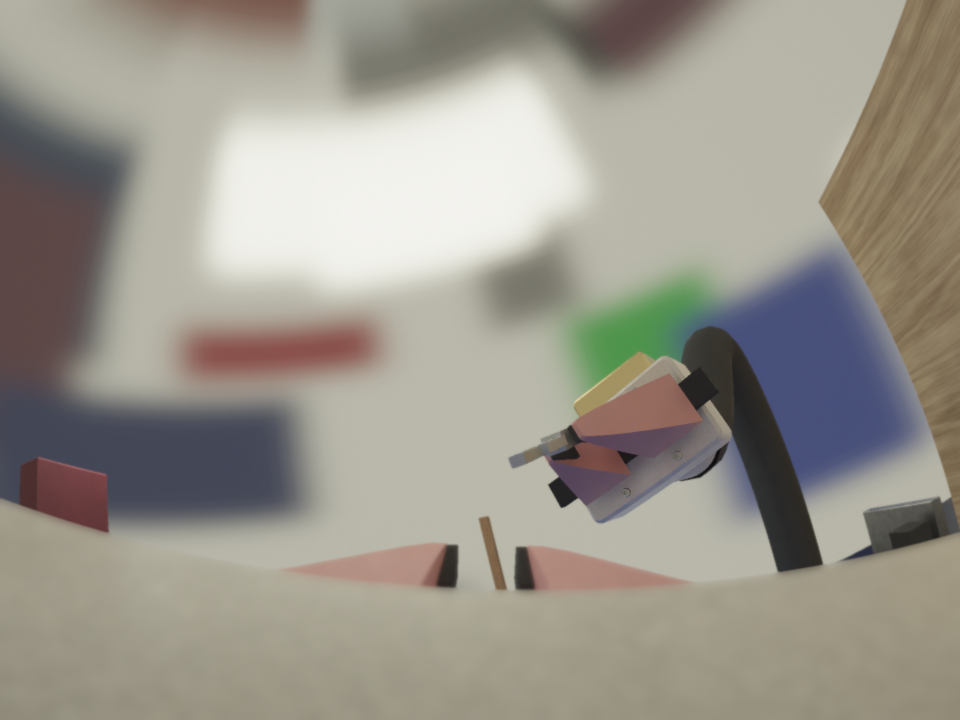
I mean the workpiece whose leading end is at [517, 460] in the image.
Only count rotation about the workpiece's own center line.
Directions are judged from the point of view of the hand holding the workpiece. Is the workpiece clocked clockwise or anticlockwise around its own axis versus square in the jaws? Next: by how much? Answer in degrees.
anticlockwise, 15.4°
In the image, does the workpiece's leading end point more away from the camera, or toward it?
toward
